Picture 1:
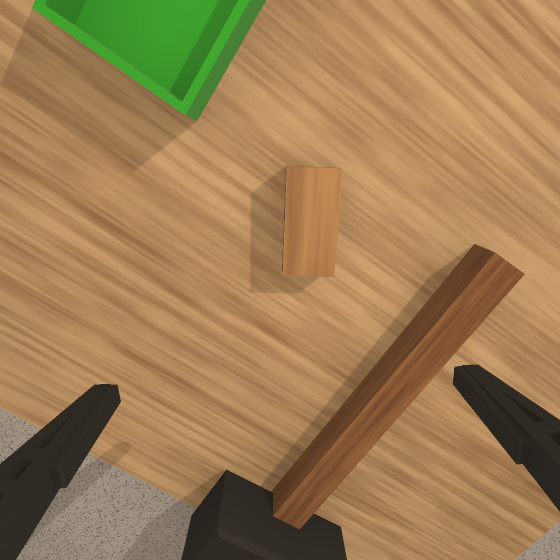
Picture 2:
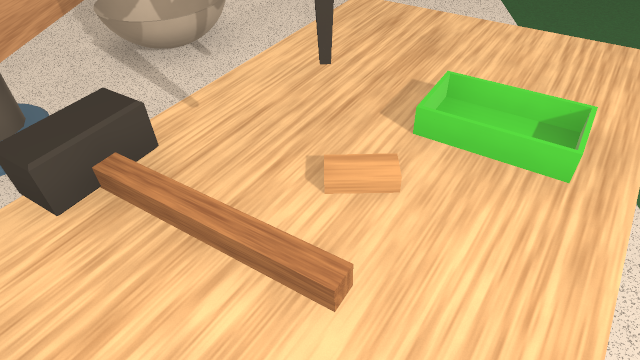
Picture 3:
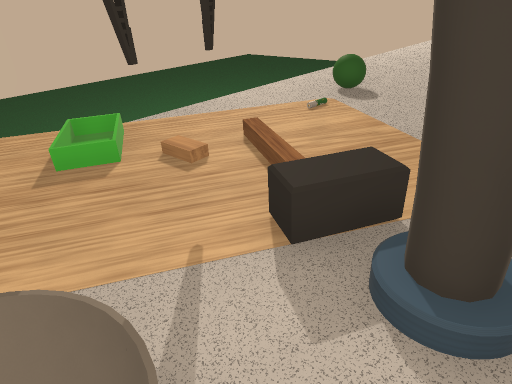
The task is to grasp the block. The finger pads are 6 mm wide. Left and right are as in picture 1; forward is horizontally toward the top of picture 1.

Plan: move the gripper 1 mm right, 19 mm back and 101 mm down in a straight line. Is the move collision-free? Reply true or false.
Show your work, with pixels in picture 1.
Path of the gripper's tip: (286, 383) to (282, 311)
Height above the table: 121 mm to 20 mm
Nothing is in the way.
Answer: true
